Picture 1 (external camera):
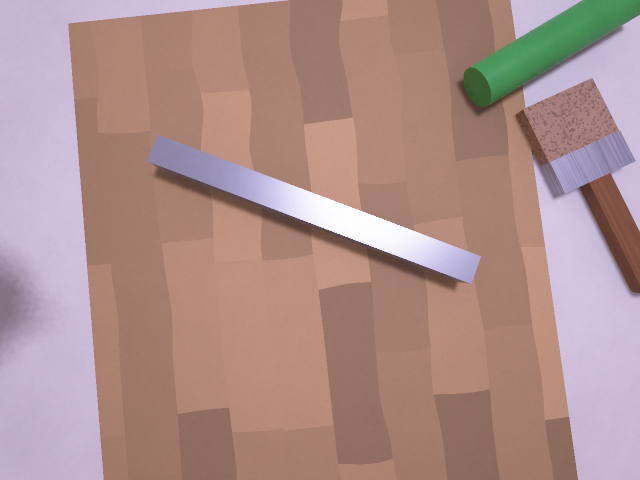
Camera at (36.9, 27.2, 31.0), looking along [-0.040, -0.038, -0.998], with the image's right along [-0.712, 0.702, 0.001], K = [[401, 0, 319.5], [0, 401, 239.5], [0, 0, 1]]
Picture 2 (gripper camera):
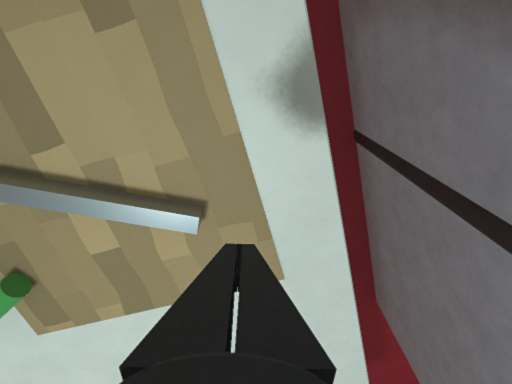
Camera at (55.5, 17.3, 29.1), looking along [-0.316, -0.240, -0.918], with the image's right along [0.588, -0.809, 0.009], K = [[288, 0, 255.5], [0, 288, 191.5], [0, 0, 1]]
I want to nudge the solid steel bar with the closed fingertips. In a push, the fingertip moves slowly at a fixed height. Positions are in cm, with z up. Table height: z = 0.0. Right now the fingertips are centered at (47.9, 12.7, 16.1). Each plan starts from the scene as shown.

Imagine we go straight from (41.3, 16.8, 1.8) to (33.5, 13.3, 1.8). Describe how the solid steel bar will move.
It slides, and turns clockwise by about 25° (seen from above).

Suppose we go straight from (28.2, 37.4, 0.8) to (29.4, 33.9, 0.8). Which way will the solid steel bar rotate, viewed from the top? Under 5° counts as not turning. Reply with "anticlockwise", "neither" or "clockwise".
neither

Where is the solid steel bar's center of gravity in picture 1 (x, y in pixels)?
(313, 211)
